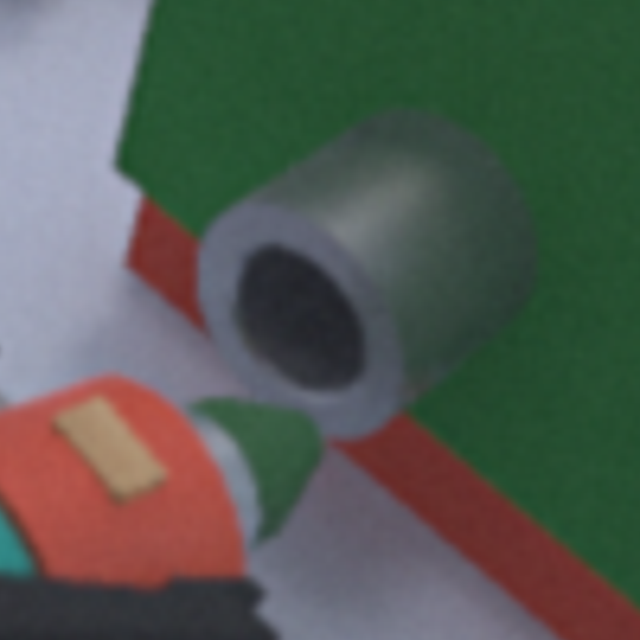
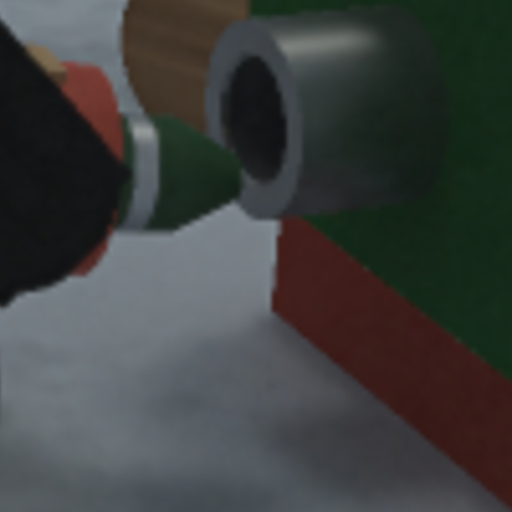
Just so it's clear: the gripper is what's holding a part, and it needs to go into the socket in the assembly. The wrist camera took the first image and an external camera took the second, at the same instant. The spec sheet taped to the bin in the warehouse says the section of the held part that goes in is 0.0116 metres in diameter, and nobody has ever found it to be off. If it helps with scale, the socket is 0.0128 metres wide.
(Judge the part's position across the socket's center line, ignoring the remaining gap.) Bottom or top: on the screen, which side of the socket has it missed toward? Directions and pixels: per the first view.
bottom
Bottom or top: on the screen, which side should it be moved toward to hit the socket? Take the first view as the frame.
top
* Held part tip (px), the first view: (302, 438)
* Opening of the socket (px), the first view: (295, 325)
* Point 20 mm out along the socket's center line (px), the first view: (114, 457)
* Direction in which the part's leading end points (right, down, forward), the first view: [0.80, -0.37, 0.47]
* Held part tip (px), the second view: (234, 178)
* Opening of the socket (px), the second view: (253, 120)
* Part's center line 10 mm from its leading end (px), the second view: (140, 173)
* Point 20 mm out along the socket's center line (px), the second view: (74, 141)
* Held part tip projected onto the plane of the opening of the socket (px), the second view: (281, 172)
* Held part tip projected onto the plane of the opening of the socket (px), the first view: (347, 403)
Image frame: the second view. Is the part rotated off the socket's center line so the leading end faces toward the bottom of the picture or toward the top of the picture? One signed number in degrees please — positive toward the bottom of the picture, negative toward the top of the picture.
9
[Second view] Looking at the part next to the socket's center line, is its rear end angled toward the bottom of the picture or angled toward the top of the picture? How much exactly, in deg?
Up, 9 deg
